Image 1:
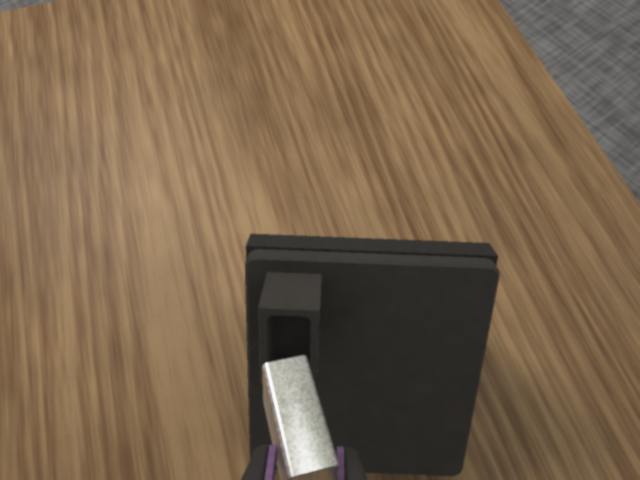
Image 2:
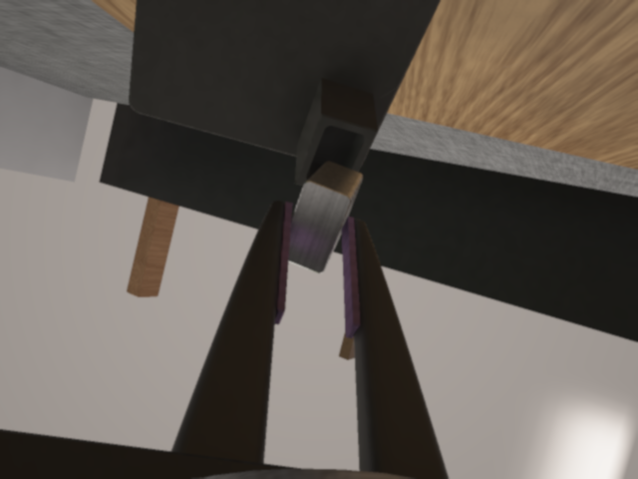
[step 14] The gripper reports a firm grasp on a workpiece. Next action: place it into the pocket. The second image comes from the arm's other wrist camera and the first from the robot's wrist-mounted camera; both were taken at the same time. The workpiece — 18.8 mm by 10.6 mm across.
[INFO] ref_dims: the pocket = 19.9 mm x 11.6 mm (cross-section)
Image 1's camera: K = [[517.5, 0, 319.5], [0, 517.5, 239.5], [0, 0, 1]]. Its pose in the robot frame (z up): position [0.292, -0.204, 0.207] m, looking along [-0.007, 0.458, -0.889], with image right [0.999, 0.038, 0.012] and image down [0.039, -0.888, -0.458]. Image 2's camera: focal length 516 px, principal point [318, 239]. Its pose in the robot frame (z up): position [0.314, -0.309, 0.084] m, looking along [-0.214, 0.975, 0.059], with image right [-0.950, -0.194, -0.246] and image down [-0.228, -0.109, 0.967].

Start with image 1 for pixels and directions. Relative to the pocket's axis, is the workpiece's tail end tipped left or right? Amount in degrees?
20 degrees right
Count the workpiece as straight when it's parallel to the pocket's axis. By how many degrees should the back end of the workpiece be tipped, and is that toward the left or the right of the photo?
20°, toward the left.
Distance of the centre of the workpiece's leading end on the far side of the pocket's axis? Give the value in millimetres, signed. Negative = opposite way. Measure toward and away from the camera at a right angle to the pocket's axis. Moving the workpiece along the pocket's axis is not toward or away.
-1.9
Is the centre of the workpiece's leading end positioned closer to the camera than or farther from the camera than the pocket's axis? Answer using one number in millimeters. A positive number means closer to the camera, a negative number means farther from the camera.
1.9
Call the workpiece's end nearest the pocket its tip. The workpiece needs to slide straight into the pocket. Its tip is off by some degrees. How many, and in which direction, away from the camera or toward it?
21 degrees, toward the camera.
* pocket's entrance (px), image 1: [288, 347]
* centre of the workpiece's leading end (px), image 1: [284, 379]
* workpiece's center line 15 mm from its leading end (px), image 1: [299, 438]
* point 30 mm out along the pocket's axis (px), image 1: [278, 428]
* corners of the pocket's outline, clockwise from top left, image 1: [267, 314], [311, 316], [309, 378], [267, 376]
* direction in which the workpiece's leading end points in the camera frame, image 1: [-0.27, -0.69, 0.67]
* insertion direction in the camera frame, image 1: [0.02, -0.39, 0.92]
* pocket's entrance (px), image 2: [334, 159]
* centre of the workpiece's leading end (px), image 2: [332, 200]
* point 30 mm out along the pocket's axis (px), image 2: [336, 232]
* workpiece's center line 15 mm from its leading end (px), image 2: [323, 215]
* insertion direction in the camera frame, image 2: [0.01, -0.70, 0.71]
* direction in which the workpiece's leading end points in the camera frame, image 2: [0.18, -0.30, 0.94]
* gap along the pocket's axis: 15.9 mm
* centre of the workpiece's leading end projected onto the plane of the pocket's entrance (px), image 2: [332, 164]
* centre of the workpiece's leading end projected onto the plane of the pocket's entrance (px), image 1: [289, 341]
